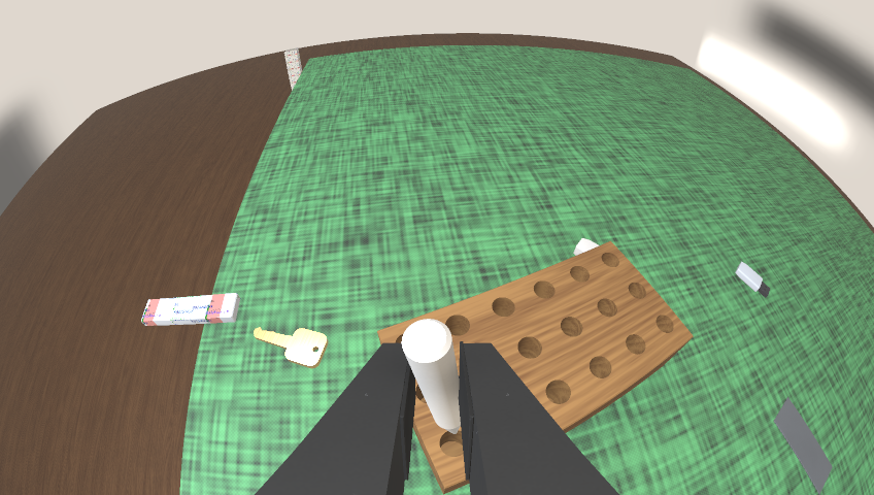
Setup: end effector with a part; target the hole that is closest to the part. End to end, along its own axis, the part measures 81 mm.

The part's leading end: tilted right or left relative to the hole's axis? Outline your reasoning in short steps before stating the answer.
Leading end at (454, 431)
50 mm back along its center line: (441, 390)
If it were straight, that would be at (462, 390)
The difference has a component of 20.8 px left
At about 3.59 px/mm, that's 20.8 / 3.59 = 5.8 mm
Its rear end leans asin(5.8 / 50) = 7° that way, so its leading end points right
Answer: Right
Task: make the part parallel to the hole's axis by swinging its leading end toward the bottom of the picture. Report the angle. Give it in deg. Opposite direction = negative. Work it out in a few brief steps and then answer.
Leading end at (454, 431)
50 mm back along its center line: (441, 390)
If it were straight, that would be at (462, 390)
The difference has a component of 0.7 px toward the top of the picture
At about 3.28 px/mm, that's 0.7 / 3.28 = 0.2 mm
Its rear end leans asin(0.2 / 50) = 0° that way
Answer: 0
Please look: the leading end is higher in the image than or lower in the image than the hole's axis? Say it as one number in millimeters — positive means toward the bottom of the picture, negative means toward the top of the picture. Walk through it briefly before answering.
Leading end at (454, 431), hole at (454, 443)
Gap along the axis ≈ 9.2 mm
Pushed straight in, it lands at (453, 436)
Its miss has a component of 6.4 px toward the top of the picture
Scale that way ≈ 2.2 px/mm
Offset = 6.4 / 2.2 = 2.9 mm
Answer: -2.9
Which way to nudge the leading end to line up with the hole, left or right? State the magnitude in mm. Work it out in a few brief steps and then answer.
Leading end at (454, 431), hole at (454, 443)
Gap along the axis ≈ 9.2 mm
Pushed straight in, it lands at (453, 436)
Its miss has a component of 0.3 px left
Scale that way ≈ 2.36 px/mm
Offset = 0.3 / 2.36 = 0.1 mm
Answer: 0.1 mm right
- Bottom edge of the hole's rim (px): (454, 456)
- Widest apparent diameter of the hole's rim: 29 px
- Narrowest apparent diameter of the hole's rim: 27 px
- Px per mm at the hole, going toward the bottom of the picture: 2.2
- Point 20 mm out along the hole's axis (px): (456, 432)
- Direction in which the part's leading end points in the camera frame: [0.12, 0.68, 0.72]
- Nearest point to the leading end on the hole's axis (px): (455, 438)
